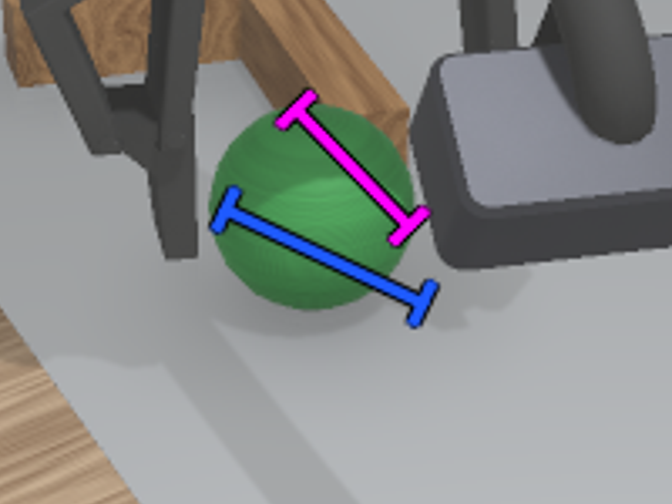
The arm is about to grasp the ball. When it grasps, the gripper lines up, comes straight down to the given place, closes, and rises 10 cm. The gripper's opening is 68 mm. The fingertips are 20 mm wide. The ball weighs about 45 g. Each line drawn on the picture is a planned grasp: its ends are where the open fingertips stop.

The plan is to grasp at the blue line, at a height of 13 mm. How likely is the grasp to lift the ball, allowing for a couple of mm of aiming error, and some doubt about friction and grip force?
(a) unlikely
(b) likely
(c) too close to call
b
